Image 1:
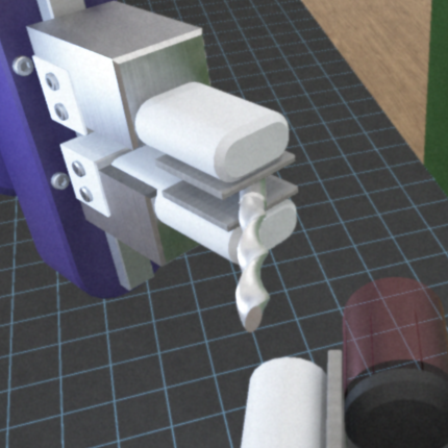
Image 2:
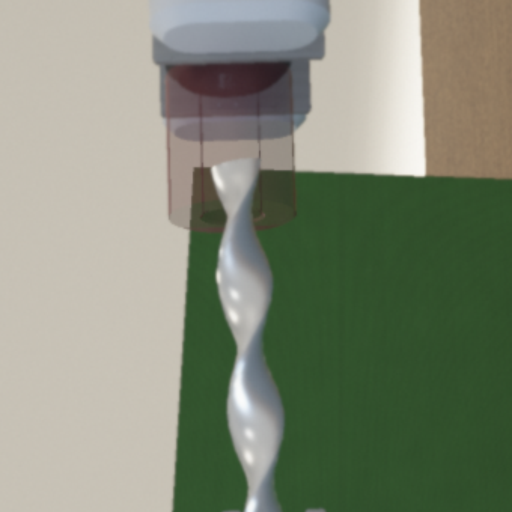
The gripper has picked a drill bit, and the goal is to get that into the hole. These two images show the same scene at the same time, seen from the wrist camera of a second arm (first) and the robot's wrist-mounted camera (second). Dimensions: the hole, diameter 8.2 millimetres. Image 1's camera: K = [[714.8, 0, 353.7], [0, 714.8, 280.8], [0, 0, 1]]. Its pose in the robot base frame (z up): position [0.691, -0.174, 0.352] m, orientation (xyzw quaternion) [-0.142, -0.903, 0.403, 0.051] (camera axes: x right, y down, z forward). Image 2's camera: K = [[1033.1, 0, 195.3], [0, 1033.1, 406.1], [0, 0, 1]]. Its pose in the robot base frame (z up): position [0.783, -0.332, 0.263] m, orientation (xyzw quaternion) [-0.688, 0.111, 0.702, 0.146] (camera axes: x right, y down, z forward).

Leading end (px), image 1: [253, 319]
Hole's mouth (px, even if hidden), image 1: [393, 316]
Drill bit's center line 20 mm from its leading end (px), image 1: [253, 257]
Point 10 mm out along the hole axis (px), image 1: [390, 281]
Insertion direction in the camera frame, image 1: [0.02, 0.62, -0.79]
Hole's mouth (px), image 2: [232, 217]
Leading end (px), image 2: [235, 165]
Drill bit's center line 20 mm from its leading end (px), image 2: [249, 335]
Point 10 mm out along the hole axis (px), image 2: [234, 288]
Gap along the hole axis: 0.6 mm
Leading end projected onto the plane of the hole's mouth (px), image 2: [235, 160]
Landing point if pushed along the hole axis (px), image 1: [252, 321]

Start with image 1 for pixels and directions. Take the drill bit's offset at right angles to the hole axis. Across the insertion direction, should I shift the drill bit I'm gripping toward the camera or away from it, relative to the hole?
I should shift it toward the camera.

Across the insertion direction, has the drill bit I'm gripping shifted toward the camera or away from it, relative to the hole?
It has shifted away from the camera.

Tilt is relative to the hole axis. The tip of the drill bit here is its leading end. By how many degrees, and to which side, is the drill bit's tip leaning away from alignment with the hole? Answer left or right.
6 degrees, right

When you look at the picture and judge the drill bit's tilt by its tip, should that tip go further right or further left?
The tip should go further left.
